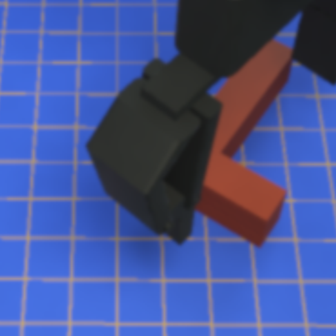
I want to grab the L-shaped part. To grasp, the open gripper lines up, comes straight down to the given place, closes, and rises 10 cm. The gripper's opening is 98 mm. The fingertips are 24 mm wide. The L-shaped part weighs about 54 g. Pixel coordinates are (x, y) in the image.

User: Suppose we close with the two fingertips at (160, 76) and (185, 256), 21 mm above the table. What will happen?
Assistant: It slips out as the fingers close.
